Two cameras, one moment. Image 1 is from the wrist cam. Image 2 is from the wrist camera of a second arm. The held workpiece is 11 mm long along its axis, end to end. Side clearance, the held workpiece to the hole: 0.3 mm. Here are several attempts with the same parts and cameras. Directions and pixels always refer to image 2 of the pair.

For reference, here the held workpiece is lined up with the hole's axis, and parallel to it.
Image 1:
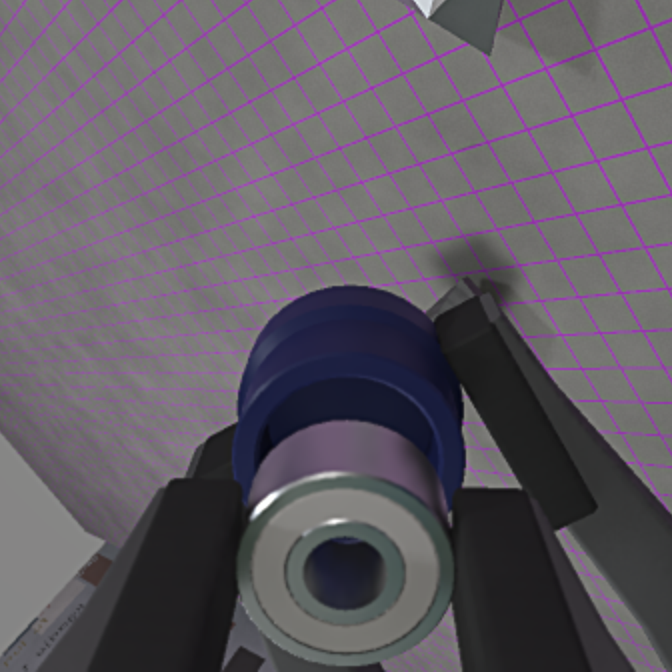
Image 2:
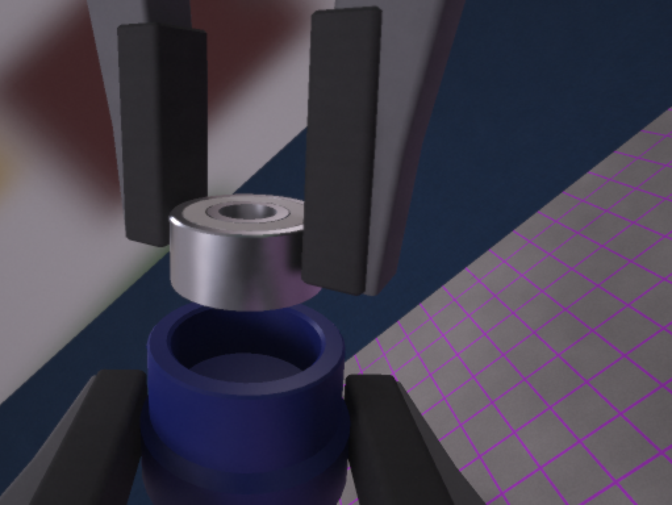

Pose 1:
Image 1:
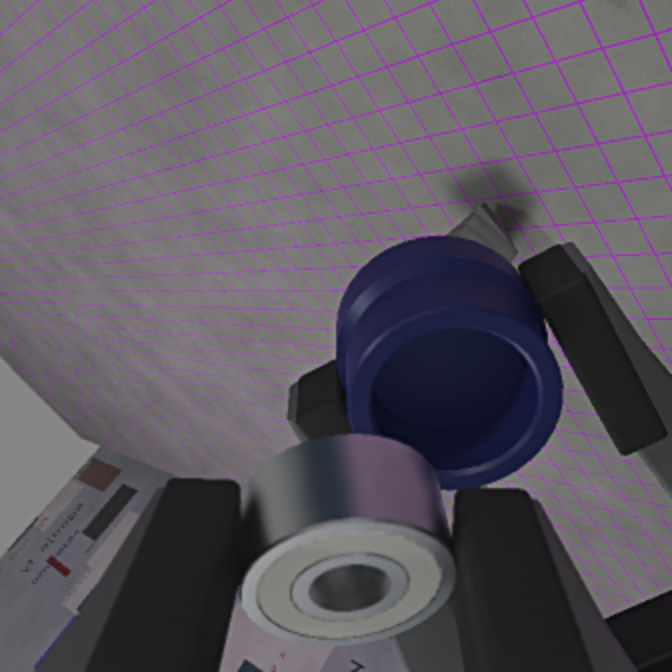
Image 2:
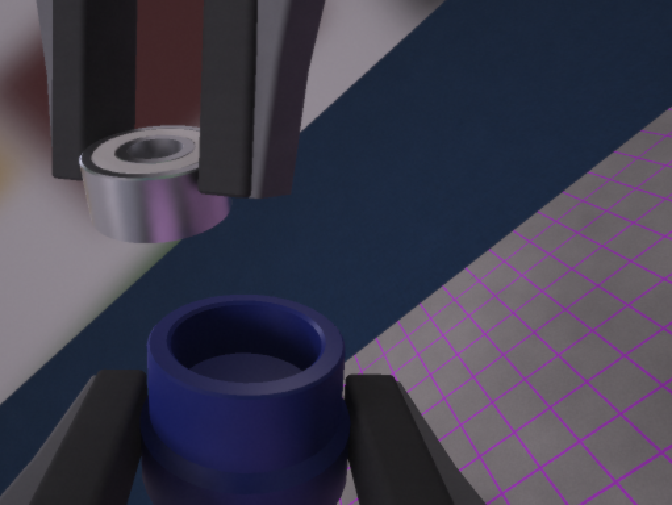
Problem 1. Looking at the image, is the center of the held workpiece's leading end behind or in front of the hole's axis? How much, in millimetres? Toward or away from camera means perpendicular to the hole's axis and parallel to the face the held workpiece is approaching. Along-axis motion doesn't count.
behind, 9.9 mm

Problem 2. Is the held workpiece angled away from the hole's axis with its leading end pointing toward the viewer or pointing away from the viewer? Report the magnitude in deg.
away, 13 degrees

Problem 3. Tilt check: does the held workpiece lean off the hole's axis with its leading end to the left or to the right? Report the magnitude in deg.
right, 4 degrees
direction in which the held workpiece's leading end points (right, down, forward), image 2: [0.04, 0.90, 0.43]

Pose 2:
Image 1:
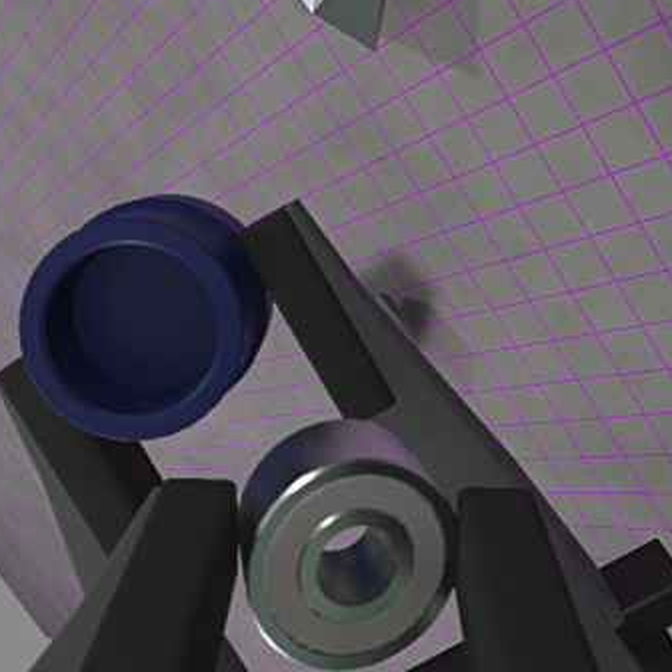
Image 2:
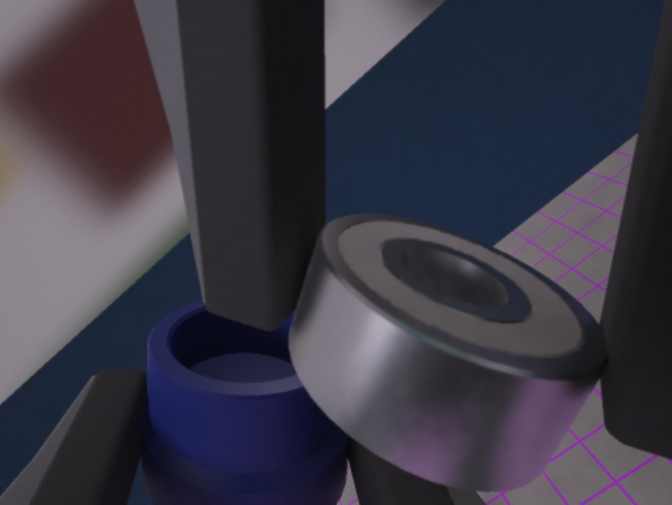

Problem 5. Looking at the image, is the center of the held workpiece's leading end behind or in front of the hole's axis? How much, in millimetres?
in front, 28.1 mm

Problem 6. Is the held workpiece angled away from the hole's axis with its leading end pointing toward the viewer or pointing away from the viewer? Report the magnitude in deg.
away, 7 degrees

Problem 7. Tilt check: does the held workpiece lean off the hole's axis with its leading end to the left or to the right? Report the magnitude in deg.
left, 13 degrees
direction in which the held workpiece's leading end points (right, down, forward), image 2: [-0.22, 0.91, 0.34]
